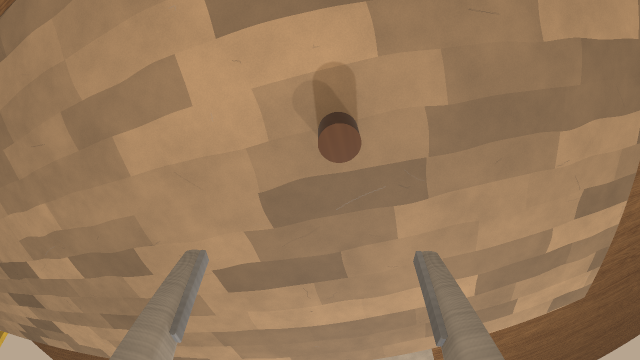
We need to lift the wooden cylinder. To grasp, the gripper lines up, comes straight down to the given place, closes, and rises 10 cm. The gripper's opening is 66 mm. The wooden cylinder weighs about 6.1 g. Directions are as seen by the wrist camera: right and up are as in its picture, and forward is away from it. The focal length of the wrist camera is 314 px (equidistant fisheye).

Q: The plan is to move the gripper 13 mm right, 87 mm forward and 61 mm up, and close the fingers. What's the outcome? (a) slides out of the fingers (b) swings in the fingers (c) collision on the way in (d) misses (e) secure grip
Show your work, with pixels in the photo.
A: Open fingertips: [281, 117] and [392, 118]
Their height above the table: 11 mm
Way in: clear.
The fingers overlap it by 9 mm from their tips.
They meet a corner or a slope.
That's too steep for friction to hold.
Answer: a
